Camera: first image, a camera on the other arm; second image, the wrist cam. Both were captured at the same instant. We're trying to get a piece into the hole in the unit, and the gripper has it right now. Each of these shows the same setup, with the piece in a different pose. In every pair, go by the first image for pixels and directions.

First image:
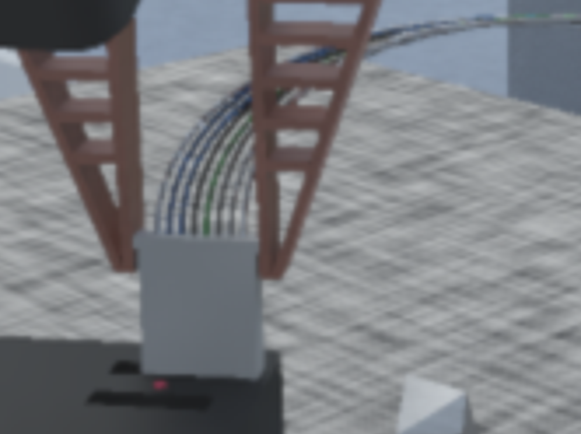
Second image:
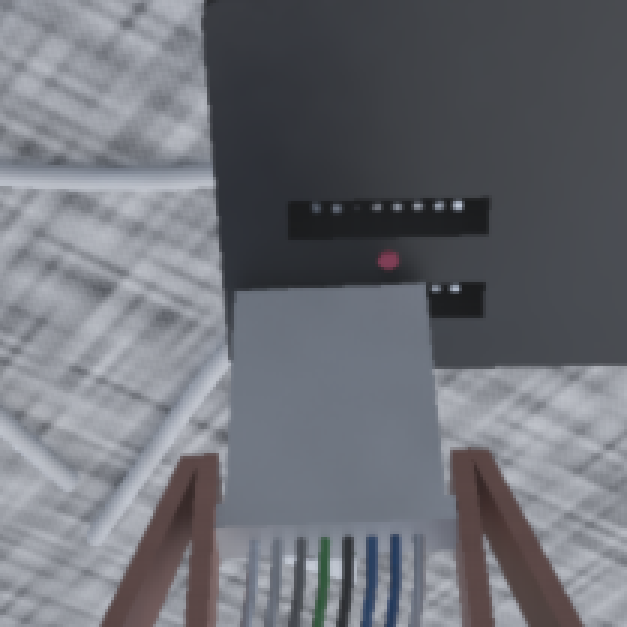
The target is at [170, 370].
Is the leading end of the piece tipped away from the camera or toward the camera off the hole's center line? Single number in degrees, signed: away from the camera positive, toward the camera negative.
-4

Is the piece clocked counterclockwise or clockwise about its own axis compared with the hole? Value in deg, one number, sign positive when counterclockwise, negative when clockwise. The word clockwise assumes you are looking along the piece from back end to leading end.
2

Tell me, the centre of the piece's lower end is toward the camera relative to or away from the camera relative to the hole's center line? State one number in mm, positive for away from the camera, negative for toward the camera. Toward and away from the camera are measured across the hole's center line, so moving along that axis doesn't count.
-2.6

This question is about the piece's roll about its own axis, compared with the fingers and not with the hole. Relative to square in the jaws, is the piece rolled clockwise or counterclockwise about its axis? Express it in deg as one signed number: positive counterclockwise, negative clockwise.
2
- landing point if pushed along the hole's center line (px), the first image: [203, 374]

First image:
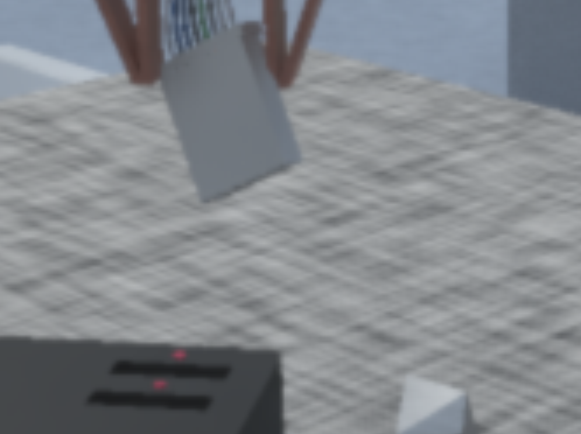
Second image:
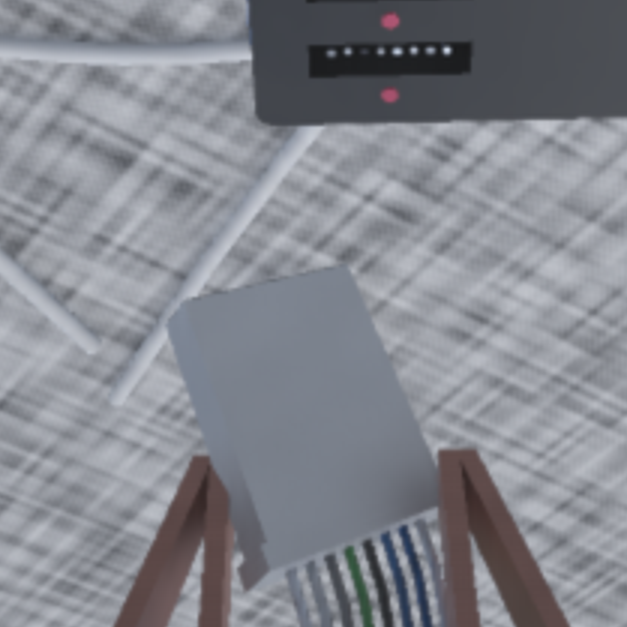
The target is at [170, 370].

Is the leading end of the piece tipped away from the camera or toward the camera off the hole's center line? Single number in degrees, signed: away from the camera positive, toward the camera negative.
-25

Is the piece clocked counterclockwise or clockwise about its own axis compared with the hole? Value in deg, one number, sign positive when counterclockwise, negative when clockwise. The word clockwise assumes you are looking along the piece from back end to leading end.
-25

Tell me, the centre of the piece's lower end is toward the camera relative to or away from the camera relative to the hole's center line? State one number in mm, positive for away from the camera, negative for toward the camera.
-4.3

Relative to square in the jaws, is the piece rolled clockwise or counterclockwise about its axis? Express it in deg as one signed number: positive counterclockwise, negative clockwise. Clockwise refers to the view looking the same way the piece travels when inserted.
-29
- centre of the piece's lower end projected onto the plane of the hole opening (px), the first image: [259, 375]
